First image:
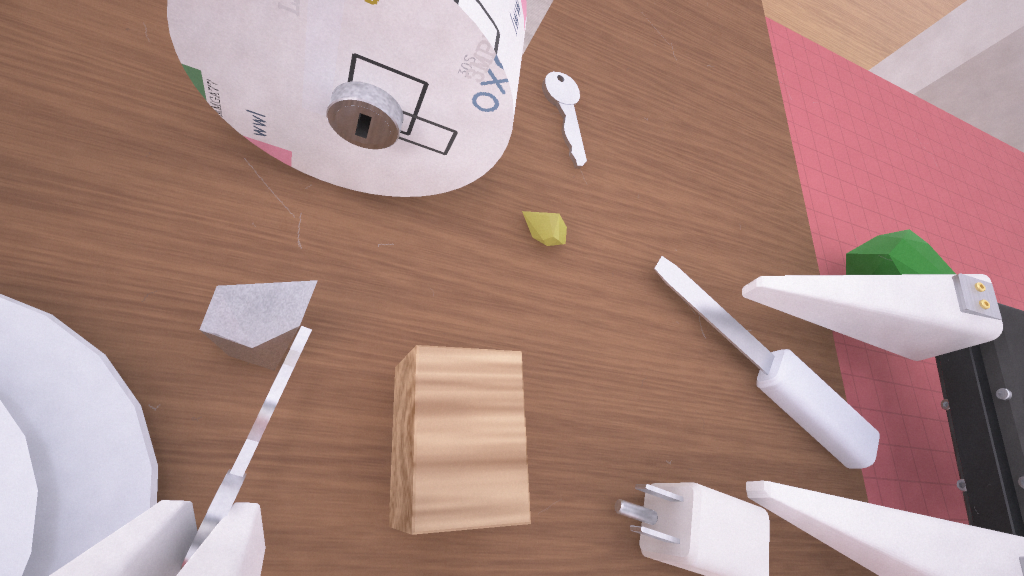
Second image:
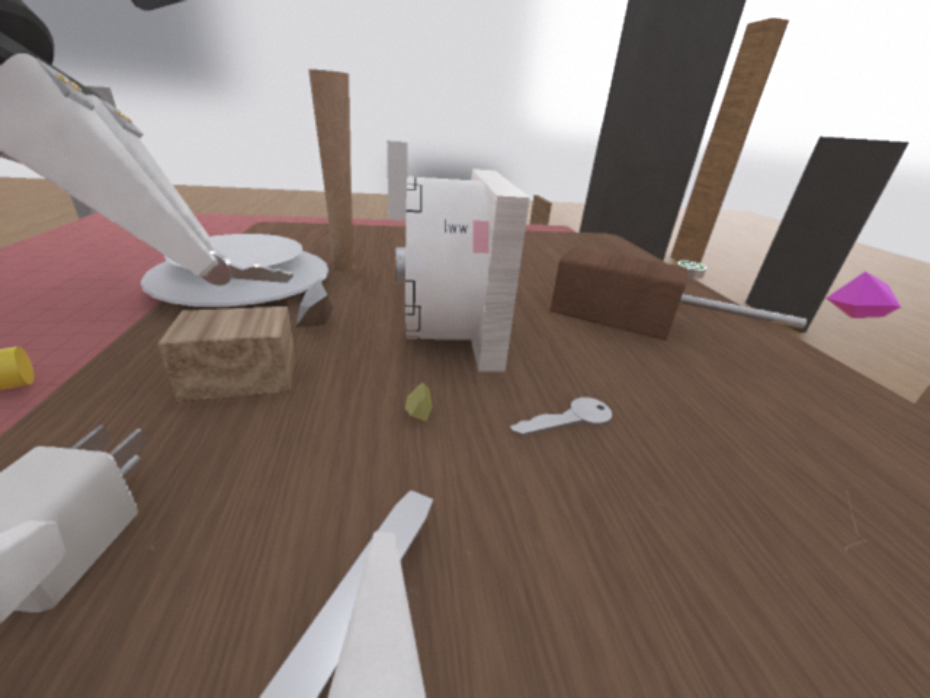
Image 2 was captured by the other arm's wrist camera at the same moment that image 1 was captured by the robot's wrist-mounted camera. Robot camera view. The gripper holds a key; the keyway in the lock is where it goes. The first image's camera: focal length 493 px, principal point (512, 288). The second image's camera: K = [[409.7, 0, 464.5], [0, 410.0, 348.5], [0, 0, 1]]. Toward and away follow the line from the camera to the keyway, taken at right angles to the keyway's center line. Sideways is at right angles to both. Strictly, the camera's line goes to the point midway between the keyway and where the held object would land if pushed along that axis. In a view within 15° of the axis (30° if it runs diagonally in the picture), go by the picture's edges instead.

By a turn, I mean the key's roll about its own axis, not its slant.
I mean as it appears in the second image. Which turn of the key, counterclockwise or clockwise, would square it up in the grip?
Clockwise

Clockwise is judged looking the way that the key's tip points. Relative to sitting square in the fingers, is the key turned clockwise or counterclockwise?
Clockwise

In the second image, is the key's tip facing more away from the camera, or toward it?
Toward

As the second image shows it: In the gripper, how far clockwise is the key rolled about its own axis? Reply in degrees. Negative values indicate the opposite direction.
-24

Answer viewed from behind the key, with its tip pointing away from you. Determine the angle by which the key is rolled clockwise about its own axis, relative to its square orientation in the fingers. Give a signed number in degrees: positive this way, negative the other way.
24
